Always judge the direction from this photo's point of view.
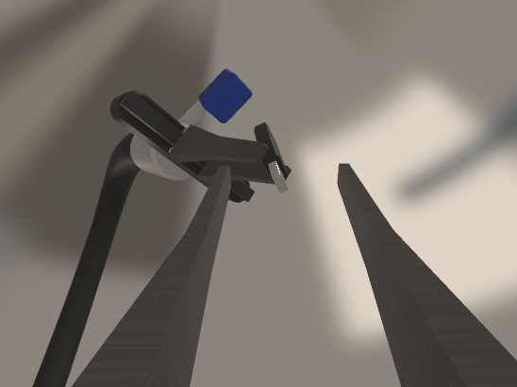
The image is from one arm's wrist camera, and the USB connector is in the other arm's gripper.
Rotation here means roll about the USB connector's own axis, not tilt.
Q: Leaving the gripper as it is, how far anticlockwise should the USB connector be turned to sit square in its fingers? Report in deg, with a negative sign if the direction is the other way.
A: 16

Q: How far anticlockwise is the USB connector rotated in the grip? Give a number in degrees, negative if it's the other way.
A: -16
